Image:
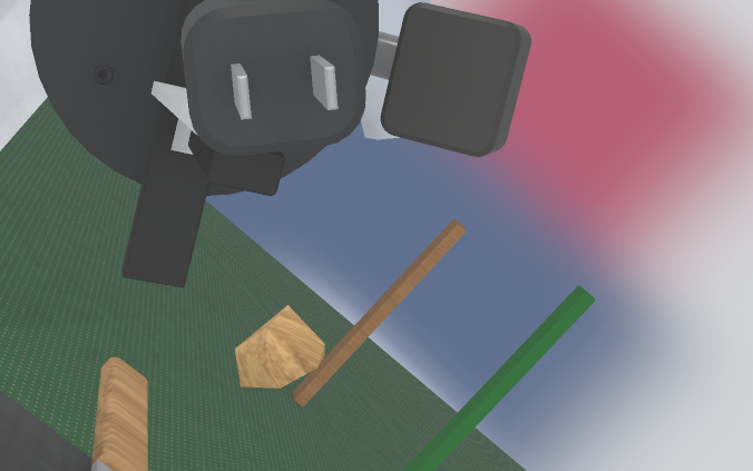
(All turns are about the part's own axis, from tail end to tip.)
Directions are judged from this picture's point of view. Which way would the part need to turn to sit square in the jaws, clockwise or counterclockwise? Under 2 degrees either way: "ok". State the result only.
Clockwise
